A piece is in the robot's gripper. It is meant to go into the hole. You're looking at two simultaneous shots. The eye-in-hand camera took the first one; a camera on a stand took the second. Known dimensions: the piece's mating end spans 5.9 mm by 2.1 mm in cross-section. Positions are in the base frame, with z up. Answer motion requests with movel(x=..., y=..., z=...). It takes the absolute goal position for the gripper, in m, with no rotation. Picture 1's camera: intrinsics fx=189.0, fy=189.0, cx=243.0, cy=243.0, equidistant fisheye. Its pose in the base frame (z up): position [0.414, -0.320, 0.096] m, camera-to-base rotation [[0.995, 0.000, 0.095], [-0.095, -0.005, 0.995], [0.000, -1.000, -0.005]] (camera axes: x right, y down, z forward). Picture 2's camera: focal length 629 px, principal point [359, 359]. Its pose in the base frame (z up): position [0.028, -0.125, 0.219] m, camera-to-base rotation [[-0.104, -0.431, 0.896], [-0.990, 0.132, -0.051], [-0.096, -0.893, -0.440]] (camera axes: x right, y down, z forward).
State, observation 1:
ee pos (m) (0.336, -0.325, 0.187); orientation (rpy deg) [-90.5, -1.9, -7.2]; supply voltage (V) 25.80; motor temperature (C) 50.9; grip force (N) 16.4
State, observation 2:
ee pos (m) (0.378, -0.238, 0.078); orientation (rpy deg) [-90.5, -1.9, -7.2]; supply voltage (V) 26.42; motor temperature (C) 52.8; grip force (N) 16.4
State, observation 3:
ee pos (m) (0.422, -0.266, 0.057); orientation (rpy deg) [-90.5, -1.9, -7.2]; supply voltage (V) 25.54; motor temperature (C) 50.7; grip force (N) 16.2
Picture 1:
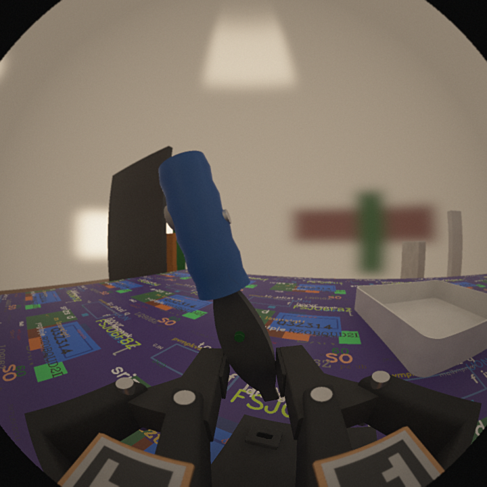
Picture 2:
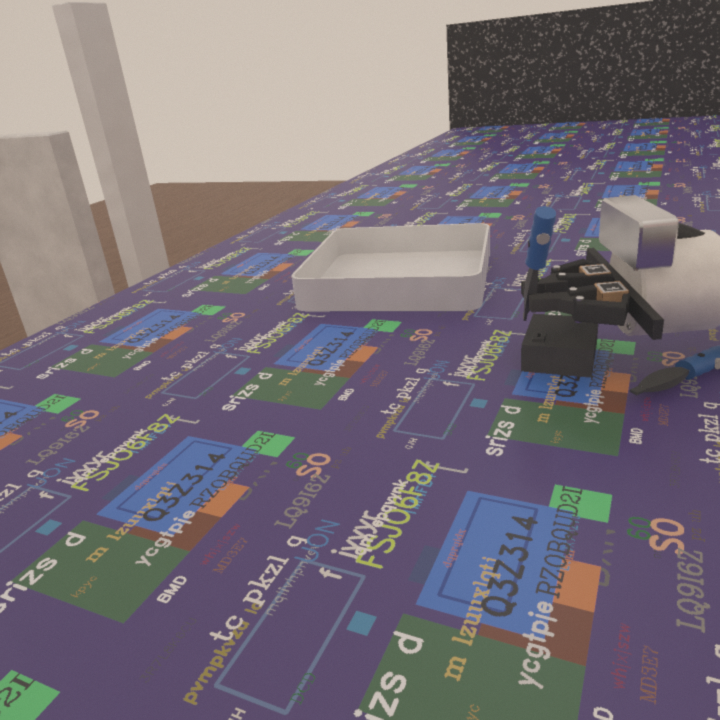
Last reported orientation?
[-90.5, -1.9, -7.2]

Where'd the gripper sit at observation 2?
(0.378, -0.238, 0.078)

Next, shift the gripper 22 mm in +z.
movel(x=0.422, y=-0.266, z=0.079)
